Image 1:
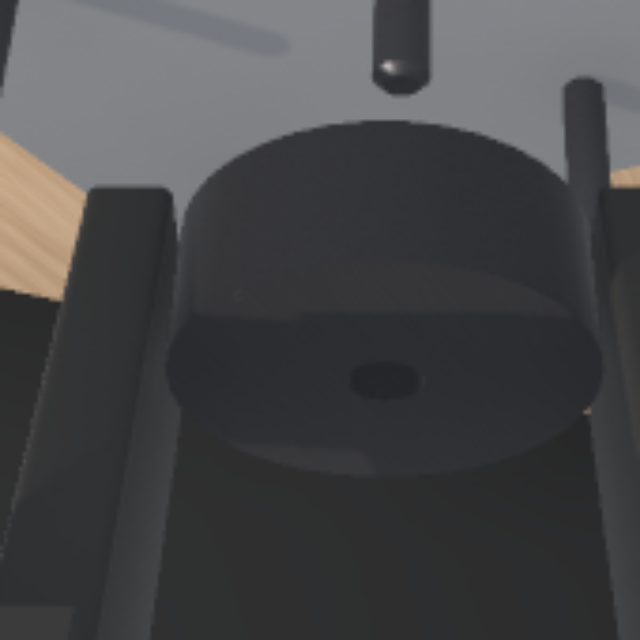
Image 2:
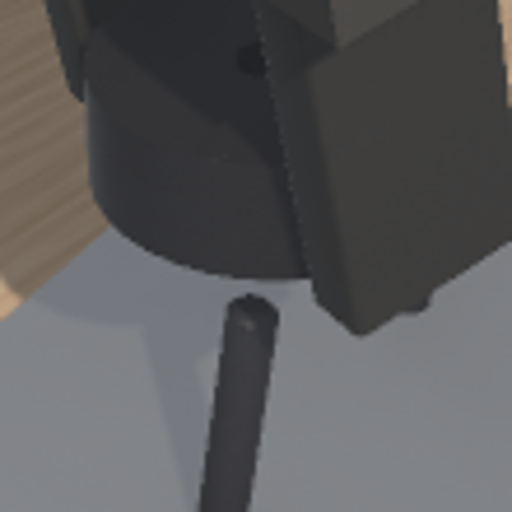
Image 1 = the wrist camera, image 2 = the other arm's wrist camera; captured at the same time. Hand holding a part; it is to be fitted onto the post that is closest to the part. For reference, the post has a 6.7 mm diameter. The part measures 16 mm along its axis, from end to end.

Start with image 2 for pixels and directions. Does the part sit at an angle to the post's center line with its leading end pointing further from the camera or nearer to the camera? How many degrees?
4° further

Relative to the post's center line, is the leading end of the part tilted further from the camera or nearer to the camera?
Further

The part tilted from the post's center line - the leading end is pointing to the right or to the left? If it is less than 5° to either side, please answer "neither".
Right

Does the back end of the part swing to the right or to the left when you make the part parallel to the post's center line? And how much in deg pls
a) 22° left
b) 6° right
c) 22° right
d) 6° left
b

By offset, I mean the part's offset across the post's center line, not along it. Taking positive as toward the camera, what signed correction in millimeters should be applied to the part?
-3 mm

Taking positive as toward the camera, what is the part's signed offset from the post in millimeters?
+3 mm
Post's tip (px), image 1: (401, 86)
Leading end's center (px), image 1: (385, 246)
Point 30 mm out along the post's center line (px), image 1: (397, 335)
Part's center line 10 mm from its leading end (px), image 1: (384, 330)
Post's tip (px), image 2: (254, 304)
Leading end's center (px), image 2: (264, 170)
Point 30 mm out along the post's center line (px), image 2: (285, 96)
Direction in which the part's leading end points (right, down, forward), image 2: [0.07, 0.88, 0.48]
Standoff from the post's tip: 21 mm
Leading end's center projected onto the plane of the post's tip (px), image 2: (242, 316)
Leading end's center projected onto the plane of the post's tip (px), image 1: (388, 72)

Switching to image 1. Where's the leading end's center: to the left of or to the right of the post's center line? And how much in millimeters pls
1 mm left

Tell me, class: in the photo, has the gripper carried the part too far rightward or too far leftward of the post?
It has carried it too far leftward.
